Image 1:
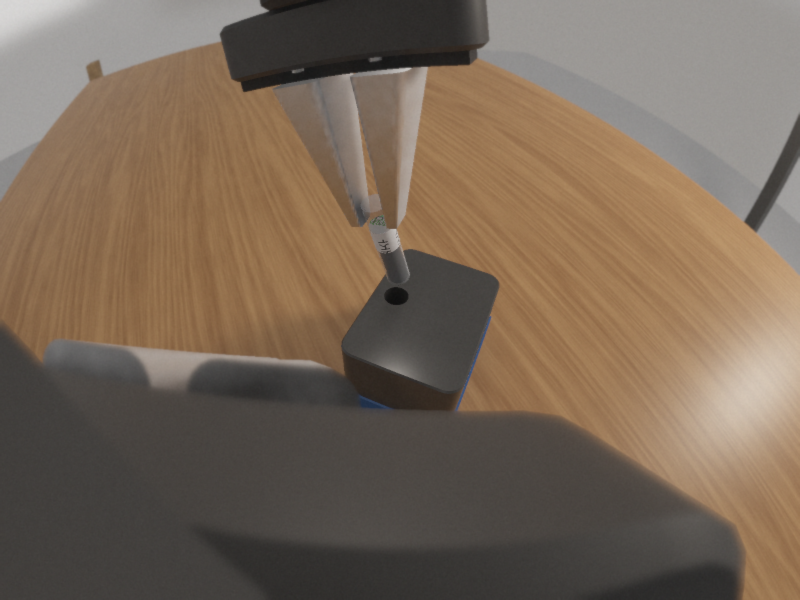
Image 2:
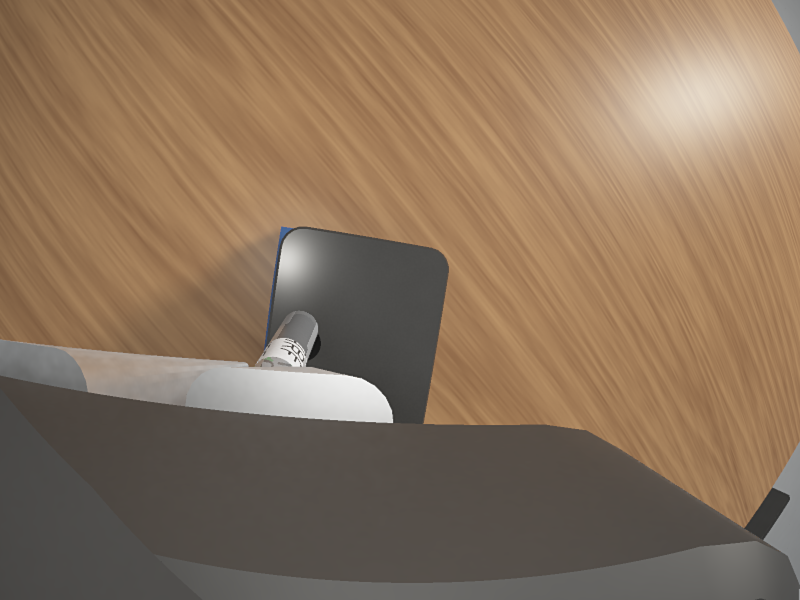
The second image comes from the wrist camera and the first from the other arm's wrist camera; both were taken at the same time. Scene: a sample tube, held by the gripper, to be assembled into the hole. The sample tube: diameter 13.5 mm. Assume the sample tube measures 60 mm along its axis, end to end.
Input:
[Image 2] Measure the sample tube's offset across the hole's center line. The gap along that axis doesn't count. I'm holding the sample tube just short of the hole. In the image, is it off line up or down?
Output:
up
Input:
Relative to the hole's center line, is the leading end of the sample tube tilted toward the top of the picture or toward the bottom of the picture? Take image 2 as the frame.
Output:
up
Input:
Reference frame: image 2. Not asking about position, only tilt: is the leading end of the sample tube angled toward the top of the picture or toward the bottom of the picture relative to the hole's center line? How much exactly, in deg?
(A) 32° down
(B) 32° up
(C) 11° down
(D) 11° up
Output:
D
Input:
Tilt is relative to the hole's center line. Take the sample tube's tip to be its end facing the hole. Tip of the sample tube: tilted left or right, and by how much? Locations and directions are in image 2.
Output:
Right by 12°
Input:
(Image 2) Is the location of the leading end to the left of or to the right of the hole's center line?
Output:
left
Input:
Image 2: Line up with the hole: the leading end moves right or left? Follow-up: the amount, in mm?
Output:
right, 0.8 mm
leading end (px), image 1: (398, 277)
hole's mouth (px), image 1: (396, 295)
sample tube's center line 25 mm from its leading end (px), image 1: (389, 249)
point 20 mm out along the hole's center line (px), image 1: (397, 271)
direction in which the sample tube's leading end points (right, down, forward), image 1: [0.20, 0.55, 0.81]
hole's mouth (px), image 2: (302, 343)
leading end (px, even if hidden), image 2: (300, 327)
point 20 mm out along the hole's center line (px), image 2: (304, 353)
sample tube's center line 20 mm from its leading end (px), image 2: (290, 346)
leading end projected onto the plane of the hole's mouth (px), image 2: (299, 324)
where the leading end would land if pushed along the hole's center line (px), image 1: (398, 286)
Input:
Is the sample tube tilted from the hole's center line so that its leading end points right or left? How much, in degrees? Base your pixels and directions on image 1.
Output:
right, 14°
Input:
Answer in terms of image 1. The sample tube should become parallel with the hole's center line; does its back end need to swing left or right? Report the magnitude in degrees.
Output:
right, 14°
